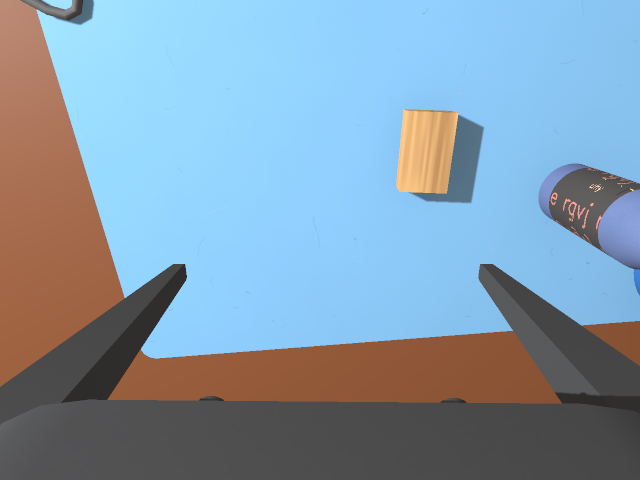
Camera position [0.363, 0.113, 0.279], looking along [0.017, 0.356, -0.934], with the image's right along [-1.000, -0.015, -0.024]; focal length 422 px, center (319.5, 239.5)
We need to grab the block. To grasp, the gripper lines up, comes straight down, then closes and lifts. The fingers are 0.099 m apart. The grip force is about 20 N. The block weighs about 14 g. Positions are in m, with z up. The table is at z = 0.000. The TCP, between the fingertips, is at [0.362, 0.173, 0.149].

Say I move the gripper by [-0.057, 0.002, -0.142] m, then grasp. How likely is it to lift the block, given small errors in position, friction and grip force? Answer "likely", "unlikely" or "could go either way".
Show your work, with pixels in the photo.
Open fingertips: [341, 184] and [494, 183]
Their height above the table: 0.007 m
Way in: clear.
The fingers overlap it by 0.009 m from their tips.
Width at the pads: 0.029 m
Once gripped, the pads press on it head-on.
Weight: about 14 g
Center of mass: [425, 151], 0.021 m horizontally from the middle of where it's gripped
The pads can hold that.
Answer: likely
